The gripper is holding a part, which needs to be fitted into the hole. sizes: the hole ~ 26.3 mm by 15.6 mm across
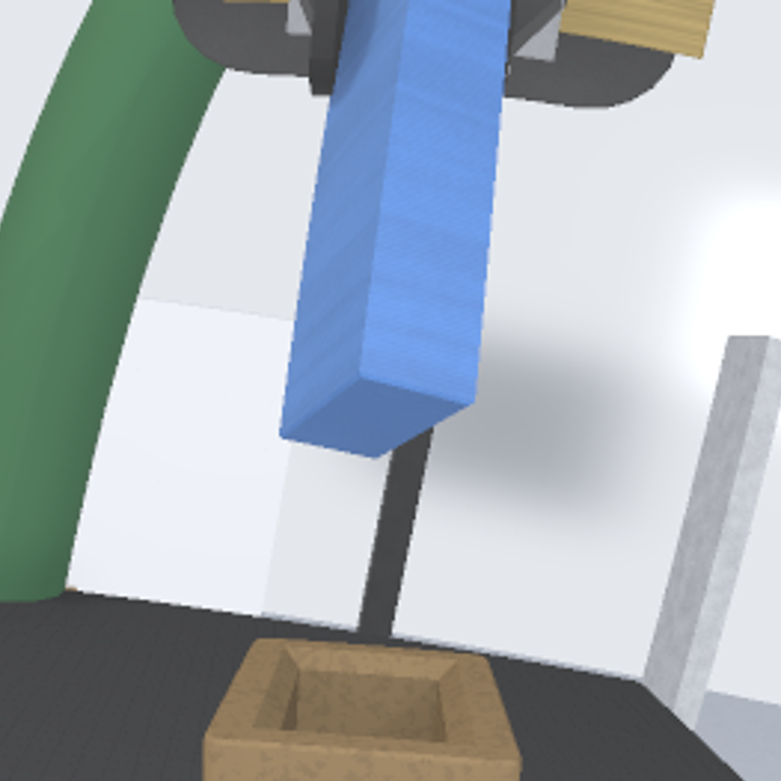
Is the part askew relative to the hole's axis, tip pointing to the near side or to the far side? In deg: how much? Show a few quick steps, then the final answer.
If it were straight, the part would be seen about 88° from end-on
It's seen about 110° from end-on
Its back end leans 110 - 88 = 22° to the far side, so its tip points to the near side
=> near side, 22 degrees
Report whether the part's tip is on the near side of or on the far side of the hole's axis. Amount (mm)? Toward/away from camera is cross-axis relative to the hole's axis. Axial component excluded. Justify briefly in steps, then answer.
Tip at (369, 422), hole at (367, 688)
Gap along the axis ≈ 26.1 mm
Pushed straight in, it lands at (349, 667)
Its miss has a component of 19.7 px to the far side
Scale that way ≈ 2.55 px/mm
Offset = 19.7 / 2.55 = 7.7 mm
=> far side, 7.7 mm
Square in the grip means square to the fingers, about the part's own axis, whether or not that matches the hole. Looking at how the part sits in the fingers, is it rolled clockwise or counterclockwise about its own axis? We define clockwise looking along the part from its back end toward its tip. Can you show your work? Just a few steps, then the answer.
Across its tip, its midline runs from (318, 410) to (418, 434)
Square in the fingers, that would run from (315, 417) to (424, 428)
So it's rolled about 22° counterclockwise
=> counterclockwise
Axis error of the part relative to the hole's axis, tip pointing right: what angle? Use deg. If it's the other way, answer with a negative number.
-1
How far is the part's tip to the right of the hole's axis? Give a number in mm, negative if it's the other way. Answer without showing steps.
-2.0
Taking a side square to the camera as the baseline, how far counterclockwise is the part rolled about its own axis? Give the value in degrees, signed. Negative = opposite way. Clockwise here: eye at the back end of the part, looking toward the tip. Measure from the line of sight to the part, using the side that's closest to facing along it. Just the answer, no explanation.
21
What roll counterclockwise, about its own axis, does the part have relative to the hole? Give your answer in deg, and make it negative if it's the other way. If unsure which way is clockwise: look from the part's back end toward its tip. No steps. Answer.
23
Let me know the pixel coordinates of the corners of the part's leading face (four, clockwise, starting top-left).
(283, 439), (361, 377), (469, 405), (376, 459)
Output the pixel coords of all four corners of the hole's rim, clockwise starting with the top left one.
(300, 651), (440, 662), (452, 736), (276, 722)
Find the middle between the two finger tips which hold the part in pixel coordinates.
(410, 44)
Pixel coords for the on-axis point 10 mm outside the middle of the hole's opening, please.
(375, 590)
